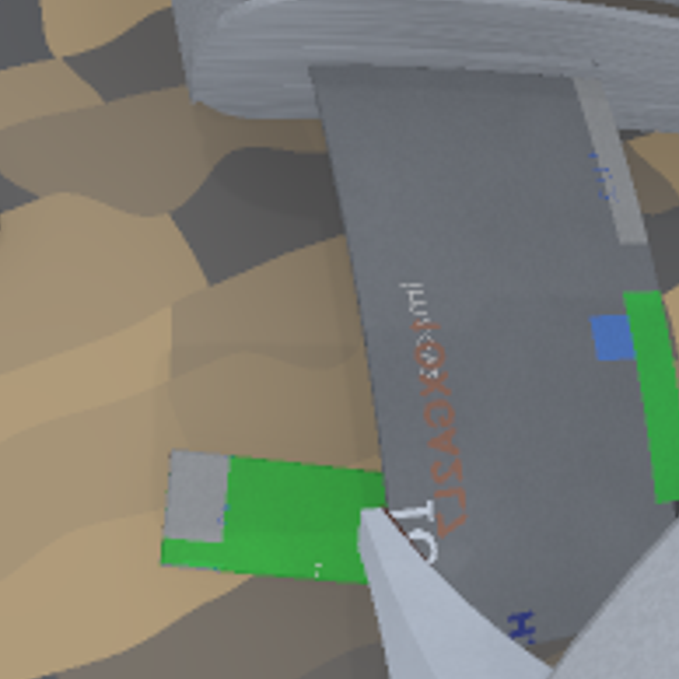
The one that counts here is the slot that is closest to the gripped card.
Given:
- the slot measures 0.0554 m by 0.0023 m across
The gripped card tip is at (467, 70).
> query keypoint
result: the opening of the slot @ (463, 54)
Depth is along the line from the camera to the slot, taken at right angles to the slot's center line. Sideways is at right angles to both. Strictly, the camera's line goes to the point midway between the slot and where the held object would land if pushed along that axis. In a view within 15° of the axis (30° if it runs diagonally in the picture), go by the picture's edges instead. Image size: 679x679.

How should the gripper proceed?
It's lined up and straight, so push it straight in.
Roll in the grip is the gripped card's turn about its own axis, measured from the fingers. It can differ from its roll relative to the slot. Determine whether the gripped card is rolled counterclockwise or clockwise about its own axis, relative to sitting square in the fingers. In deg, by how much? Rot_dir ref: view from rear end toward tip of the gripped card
0.0°
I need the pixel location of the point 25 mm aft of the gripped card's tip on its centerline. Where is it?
(507, 217)
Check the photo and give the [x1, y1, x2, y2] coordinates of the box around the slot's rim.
[299, 45, 600, 69]
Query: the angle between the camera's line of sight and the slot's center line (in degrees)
62.9
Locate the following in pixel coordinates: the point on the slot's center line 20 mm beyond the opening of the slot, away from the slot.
(495, 169)
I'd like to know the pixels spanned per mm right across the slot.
6.0
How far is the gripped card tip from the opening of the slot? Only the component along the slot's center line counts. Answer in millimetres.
2.9 mm
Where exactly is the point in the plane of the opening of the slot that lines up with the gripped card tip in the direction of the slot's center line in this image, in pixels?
(462, 54)
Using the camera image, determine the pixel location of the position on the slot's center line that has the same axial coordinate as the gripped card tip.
(467, 70)
